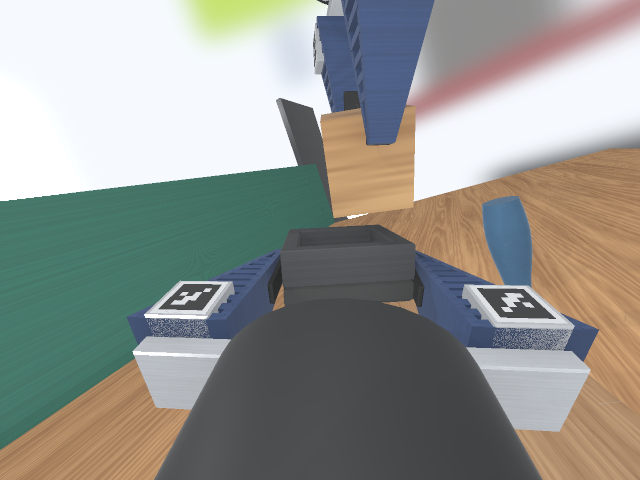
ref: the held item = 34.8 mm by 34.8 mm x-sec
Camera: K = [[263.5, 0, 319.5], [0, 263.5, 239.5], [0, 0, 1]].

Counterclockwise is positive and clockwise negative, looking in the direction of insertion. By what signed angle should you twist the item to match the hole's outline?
+5°
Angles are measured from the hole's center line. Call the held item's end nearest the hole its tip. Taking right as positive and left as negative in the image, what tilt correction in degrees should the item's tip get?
-4°
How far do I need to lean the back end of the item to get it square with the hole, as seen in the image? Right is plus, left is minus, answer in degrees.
4°
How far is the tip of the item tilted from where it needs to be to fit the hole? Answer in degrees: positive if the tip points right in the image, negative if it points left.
+4°
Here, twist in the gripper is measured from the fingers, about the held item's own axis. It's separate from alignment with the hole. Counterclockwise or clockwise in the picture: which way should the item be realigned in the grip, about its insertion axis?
counterclockwise
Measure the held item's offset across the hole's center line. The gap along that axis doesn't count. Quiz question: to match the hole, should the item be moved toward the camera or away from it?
Toward it
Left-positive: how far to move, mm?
13.4 mm
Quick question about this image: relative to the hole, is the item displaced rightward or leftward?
It's displaced rightward.
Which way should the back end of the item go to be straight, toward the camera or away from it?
Away from the camera, by 18°.
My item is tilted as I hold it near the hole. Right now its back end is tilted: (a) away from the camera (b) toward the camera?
b
